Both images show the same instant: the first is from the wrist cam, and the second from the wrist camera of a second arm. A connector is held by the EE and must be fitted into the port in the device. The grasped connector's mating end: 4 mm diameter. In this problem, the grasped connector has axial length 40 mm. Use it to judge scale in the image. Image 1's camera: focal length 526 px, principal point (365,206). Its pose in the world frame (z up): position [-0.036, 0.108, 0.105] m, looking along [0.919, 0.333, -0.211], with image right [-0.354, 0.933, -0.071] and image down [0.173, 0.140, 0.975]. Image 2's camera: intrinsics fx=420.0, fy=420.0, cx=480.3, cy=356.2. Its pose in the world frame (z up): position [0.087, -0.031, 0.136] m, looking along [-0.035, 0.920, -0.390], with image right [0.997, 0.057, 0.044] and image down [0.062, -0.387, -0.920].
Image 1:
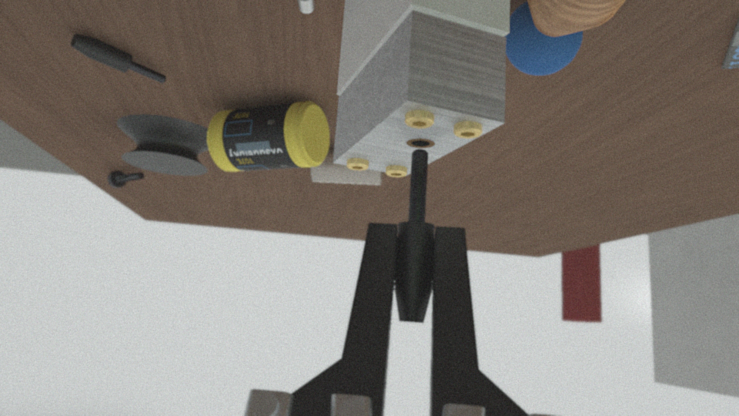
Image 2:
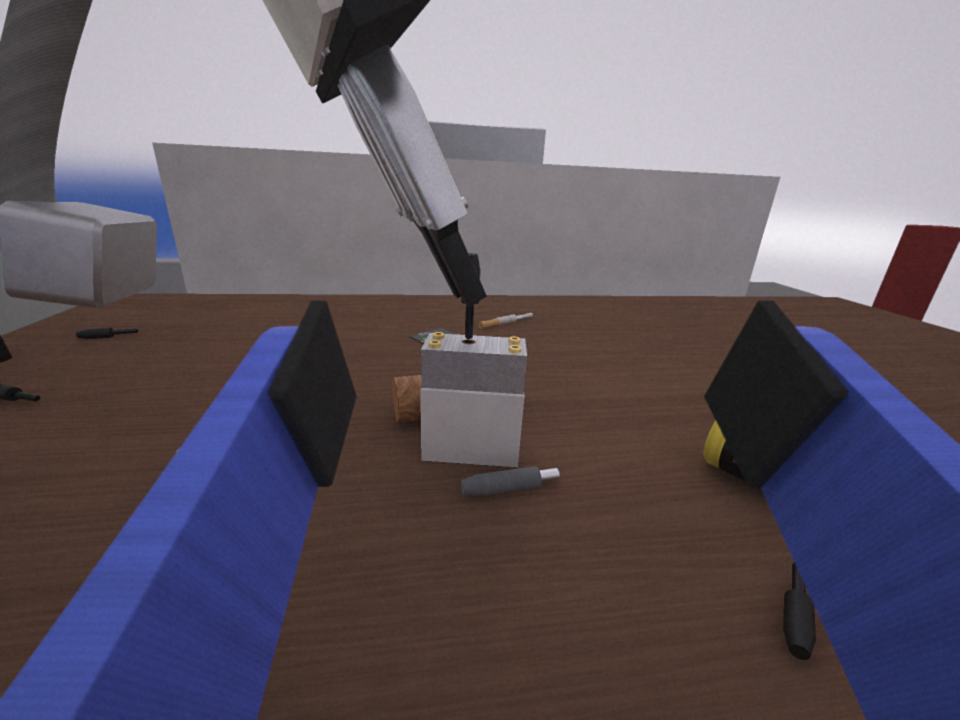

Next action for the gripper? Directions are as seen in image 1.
It's lined up and straight, so slide it straight in.
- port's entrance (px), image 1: (420,143)
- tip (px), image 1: (420,151)
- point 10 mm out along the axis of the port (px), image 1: (418,183)
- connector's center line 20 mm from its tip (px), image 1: (415,233)
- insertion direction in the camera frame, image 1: [0.07, -0.97, 0.21]
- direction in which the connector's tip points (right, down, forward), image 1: [0.07, -0.97, 0.21]
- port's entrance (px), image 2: (468,341)
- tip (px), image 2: (468,338)
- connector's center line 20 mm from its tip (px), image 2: (470,298)
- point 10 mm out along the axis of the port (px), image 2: (469,322)
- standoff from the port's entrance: 1.9 mm
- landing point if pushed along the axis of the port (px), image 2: (468,341)
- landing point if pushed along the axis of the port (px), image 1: (420,143)
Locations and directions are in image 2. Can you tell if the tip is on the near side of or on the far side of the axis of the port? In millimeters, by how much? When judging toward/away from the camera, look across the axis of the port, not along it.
0.0 mm
